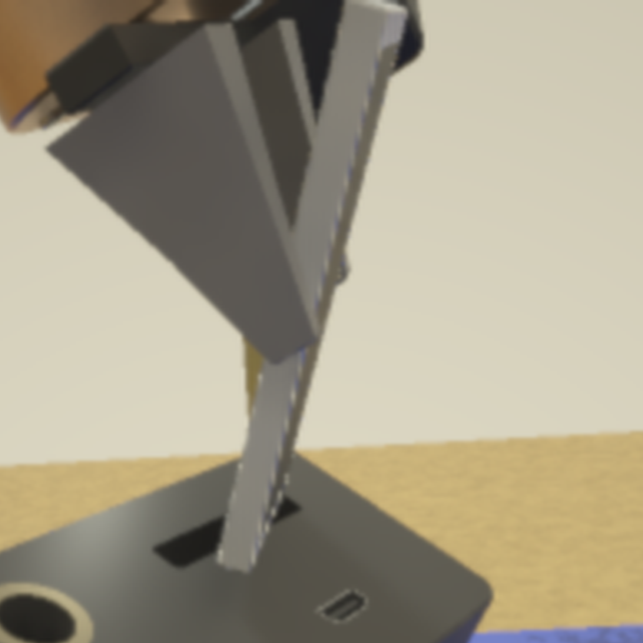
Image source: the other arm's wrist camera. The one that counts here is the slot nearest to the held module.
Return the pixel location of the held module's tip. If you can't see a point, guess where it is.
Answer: (252, 525)
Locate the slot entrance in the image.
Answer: (232, 527)
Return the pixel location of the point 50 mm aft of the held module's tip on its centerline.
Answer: (311, 283)
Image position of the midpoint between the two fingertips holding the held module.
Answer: (317, 315)
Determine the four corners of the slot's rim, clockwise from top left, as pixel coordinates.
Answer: (148, 548), (277, 490), (305, 508), (178, 570)
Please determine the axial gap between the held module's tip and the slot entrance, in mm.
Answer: 3 mm
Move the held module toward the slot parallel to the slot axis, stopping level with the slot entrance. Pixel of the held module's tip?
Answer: (247, 538)
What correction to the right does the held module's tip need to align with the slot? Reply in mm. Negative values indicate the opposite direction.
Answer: -4
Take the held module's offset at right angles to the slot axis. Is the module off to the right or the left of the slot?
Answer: It's off to the right.
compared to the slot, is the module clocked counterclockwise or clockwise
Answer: counterclockwise
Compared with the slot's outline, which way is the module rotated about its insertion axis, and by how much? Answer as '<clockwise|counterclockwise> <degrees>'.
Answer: counterclockwise 24
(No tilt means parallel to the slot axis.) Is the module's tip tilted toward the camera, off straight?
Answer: Yes.
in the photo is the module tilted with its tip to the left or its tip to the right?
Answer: right
